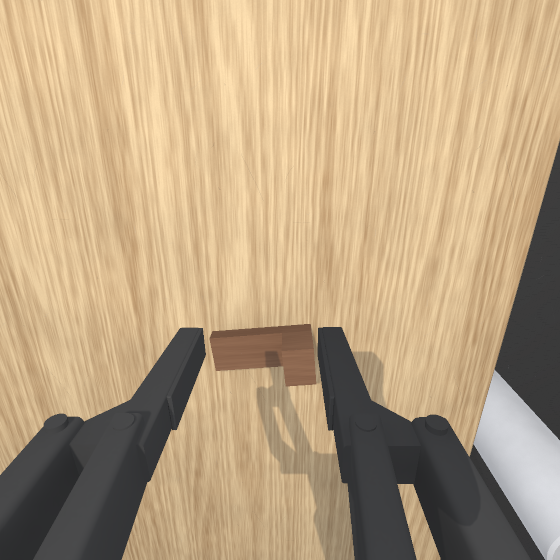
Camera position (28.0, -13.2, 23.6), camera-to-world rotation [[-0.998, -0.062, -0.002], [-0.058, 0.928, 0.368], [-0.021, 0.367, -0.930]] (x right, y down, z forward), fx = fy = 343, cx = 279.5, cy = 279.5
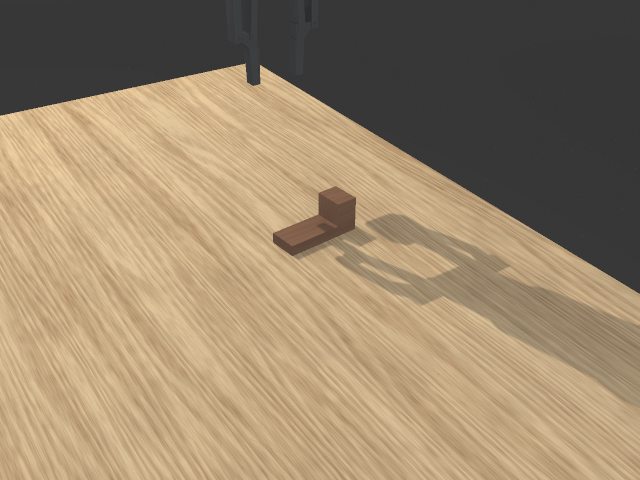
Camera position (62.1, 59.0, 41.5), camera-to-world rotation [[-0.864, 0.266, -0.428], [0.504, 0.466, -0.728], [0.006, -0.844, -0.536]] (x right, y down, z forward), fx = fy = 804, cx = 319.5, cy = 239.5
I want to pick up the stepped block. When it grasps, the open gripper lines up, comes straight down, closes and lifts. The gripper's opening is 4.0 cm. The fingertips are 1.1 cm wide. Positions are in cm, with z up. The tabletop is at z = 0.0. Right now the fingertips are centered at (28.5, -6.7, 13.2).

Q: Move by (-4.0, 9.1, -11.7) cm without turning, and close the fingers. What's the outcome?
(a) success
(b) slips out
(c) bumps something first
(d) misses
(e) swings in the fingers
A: c
